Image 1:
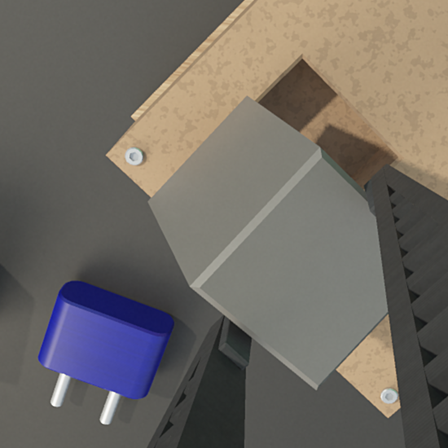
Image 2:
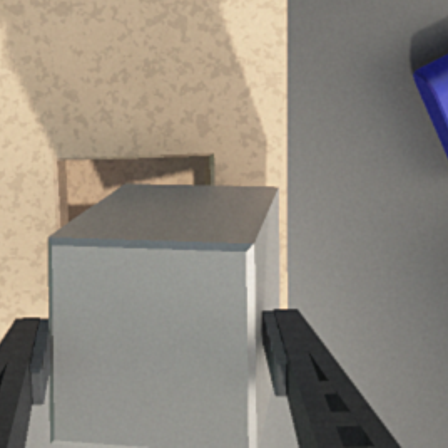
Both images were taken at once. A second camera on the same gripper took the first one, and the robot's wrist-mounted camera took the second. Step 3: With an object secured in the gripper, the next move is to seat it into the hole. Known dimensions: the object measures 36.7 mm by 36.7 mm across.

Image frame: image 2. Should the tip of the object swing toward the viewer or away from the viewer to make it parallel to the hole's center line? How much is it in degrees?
12.2° toward

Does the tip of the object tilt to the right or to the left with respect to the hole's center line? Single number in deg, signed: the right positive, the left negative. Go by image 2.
11.3

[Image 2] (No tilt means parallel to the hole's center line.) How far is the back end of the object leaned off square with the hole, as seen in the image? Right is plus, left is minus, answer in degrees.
-11.3°

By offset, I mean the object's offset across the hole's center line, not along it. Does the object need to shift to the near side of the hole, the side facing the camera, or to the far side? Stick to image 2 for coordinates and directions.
near

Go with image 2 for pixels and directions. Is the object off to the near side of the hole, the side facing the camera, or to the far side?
far

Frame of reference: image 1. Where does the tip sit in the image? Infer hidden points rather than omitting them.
(246, 193)

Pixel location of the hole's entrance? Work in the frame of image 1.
(301, 157)

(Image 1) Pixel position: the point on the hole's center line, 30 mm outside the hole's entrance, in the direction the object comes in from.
(301, 186)

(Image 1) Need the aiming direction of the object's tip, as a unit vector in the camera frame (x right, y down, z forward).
[-0.29, -0.29, 0.91]

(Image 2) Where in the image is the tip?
(202, 261)

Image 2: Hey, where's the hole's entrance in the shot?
(136, 231)

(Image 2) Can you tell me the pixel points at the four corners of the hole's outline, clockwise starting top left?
(56, 162), (210, 157), (212, 299), (64, 304)

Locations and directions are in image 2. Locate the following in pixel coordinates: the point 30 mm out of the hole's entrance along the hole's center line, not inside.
(135, 288)

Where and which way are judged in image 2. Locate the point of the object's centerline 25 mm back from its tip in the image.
(184, 289)

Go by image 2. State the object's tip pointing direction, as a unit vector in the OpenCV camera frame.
[0.20, -0.01, 0.98]

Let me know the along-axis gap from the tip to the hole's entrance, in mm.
8.4

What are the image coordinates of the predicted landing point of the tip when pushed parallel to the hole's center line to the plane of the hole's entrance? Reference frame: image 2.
(200, 247)

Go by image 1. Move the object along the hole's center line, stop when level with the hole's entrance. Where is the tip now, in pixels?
(248, 184)

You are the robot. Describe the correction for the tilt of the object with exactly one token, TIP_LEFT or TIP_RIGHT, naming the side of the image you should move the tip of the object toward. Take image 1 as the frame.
TIP_RIGHT

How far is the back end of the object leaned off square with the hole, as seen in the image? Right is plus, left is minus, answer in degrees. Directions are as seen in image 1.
16.6°

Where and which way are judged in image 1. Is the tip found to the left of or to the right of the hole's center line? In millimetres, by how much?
14.3 mm left
